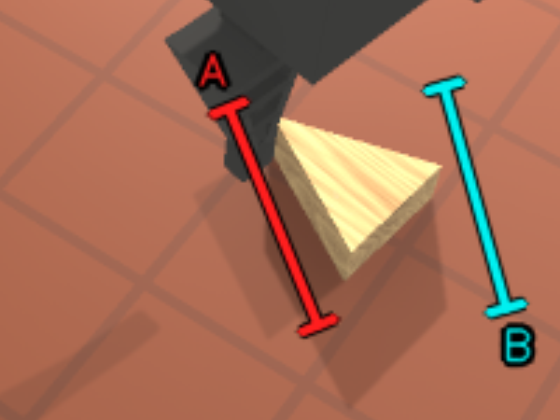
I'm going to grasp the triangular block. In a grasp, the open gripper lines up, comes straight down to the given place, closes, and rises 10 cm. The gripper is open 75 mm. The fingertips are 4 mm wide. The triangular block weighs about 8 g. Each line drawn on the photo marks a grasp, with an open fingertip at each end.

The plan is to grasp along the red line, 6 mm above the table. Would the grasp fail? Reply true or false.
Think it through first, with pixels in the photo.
Open fingertips: (228, 108) and (318, 325)
Way in: clear.
Between the pads: nothing. They close 6 mm to the side of it.
Answer: true
